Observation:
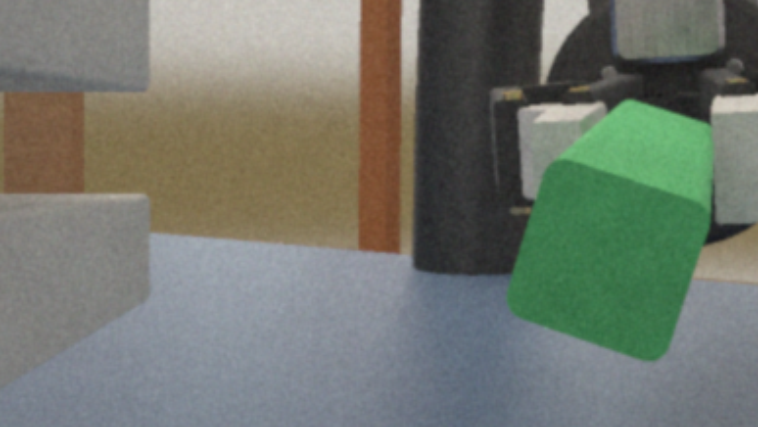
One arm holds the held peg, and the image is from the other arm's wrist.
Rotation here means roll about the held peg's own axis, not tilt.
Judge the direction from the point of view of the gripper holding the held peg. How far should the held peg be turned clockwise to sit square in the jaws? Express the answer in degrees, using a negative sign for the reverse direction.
21

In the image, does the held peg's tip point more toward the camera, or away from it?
Toward
